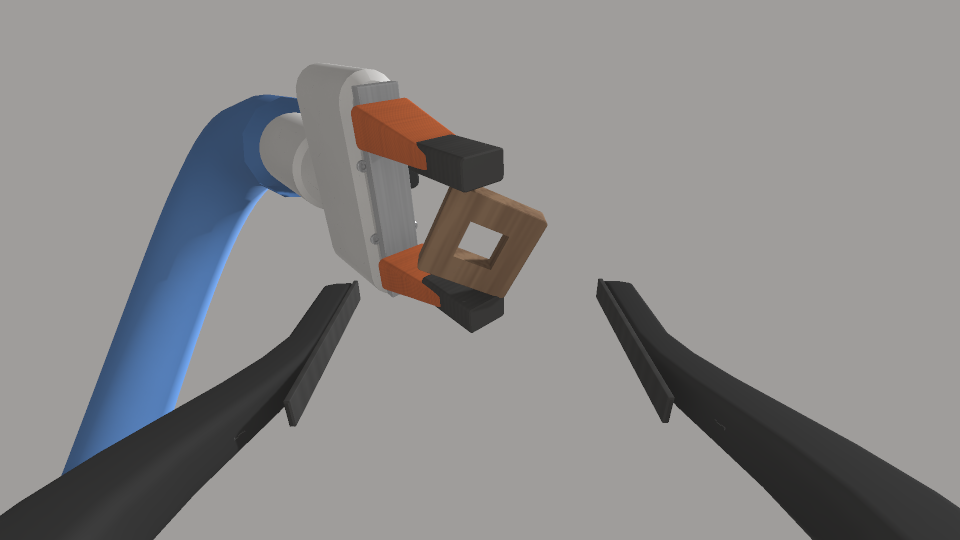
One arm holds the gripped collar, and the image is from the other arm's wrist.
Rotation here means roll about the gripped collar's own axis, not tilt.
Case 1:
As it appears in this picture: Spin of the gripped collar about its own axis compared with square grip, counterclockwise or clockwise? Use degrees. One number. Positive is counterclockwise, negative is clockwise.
-27
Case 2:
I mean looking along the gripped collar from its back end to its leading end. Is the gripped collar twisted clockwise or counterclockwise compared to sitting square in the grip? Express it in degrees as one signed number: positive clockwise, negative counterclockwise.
-27
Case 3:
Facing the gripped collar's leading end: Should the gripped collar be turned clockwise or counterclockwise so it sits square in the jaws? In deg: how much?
27° counterclockwise
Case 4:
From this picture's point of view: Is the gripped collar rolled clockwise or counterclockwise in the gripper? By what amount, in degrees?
27° clockwise
